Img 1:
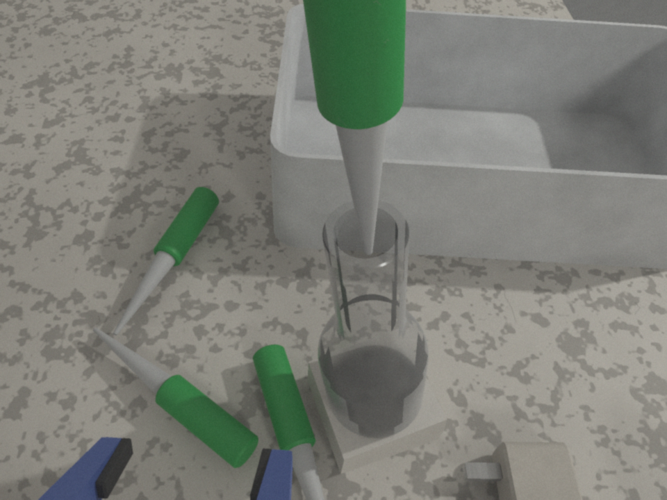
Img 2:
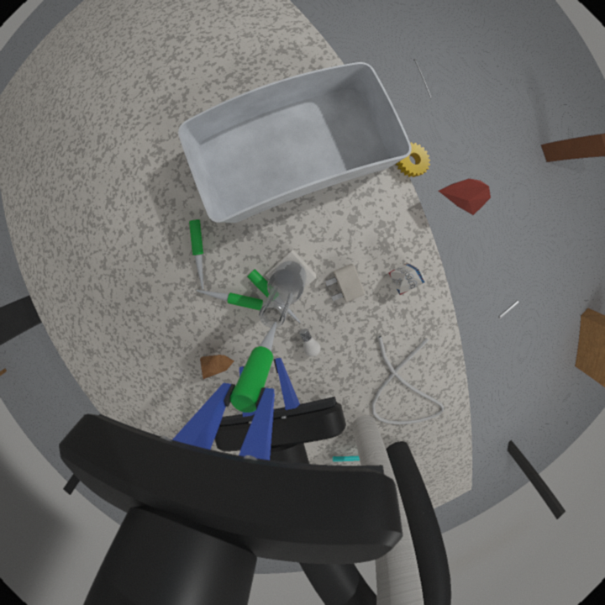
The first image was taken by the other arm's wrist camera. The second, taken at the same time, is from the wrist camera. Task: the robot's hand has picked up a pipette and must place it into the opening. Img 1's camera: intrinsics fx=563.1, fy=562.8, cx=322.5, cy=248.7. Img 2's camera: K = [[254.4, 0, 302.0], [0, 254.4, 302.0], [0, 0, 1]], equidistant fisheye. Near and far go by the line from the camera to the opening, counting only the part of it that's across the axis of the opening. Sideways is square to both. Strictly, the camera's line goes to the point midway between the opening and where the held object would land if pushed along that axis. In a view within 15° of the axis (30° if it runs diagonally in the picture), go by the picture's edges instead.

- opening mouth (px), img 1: (365, 231)
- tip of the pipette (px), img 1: (368, 251)
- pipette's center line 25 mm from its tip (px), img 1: (364, 185)
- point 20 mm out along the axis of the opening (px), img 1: (362, 179)
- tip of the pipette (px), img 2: (275, 322)
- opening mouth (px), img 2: (271, 316)
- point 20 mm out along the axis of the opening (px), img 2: (266, 328)
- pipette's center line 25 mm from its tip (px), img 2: (269, 338)
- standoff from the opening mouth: 0.0 cm
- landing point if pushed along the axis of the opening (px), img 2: (275, 322)
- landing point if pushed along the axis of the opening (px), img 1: (368, 251)

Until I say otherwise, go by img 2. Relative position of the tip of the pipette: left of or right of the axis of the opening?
right

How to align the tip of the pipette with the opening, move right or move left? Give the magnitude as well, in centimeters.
left, 0.5 cm

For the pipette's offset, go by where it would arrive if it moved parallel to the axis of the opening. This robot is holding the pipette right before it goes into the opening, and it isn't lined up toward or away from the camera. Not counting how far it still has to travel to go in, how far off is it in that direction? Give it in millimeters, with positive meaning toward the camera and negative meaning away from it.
-4 mm

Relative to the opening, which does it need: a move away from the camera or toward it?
toward
